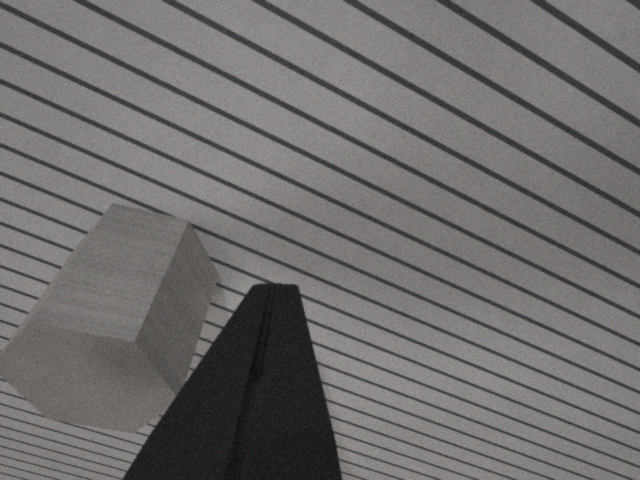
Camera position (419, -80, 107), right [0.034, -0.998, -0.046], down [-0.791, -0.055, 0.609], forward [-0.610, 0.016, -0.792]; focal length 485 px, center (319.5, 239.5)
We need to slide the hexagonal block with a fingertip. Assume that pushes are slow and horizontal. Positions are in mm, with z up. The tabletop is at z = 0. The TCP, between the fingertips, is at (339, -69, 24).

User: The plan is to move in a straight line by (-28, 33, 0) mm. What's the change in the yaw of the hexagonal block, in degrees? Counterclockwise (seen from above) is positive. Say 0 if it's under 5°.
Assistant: -46

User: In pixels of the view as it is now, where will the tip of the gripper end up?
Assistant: (159, 358)
